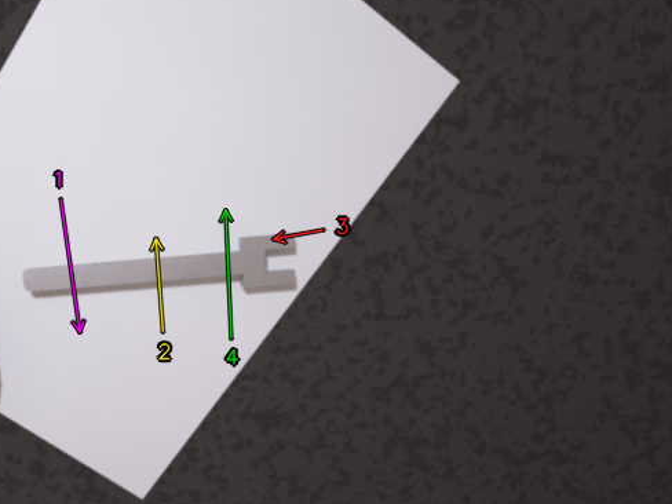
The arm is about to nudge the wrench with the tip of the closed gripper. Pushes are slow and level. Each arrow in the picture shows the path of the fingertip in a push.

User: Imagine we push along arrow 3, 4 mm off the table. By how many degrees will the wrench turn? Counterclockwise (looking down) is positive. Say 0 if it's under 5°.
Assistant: 0
